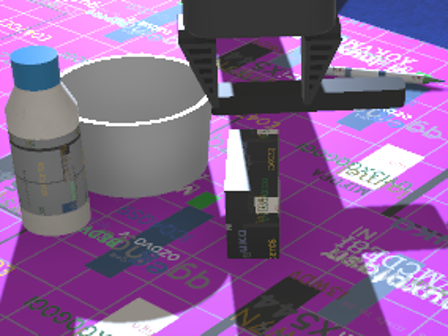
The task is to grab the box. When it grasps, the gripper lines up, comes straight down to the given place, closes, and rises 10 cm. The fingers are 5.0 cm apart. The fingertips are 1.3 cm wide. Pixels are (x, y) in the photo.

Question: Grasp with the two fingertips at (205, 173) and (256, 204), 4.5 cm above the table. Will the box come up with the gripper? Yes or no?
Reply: No
